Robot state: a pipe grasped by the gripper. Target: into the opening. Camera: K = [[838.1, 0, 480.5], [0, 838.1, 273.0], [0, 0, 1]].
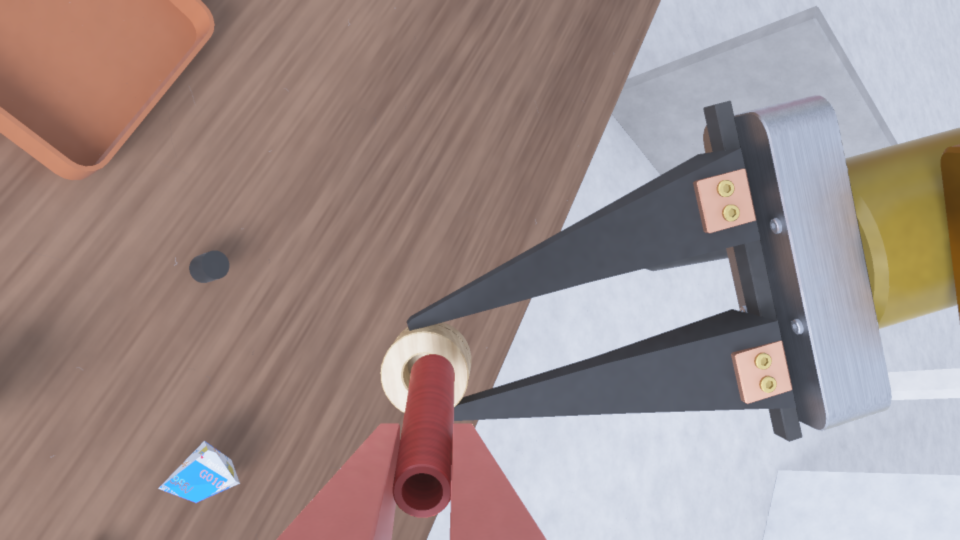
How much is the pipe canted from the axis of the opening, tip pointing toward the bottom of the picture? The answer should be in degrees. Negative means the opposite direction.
-9
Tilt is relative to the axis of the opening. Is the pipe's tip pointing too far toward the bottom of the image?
No
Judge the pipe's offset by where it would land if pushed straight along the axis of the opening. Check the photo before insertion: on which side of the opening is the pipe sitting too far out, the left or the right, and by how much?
The right, 4.2 mm
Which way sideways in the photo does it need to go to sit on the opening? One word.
left
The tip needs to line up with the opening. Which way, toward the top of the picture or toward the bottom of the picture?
down
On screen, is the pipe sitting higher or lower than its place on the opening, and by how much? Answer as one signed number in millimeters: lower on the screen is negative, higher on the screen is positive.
+4.2 mm
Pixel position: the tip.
(432, 374)
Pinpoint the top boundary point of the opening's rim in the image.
(424, 353)
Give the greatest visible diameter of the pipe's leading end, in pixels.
44 px
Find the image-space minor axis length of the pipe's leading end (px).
41 px
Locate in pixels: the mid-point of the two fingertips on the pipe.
(426, 443)
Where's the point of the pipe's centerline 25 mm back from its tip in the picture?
(429, 410)
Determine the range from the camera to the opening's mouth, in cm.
26.6 cm
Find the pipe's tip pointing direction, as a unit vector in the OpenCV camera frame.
[-0.02, -0.26, 0.97]
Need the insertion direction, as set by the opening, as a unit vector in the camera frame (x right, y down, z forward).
[0.03, -0.11, 0.99]
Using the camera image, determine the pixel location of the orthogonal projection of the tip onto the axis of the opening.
(418, 388)
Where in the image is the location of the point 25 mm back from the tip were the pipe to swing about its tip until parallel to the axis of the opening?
(424, 396)
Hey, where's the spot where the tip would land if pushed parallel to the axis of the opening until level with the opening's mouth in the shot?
(437, 362)
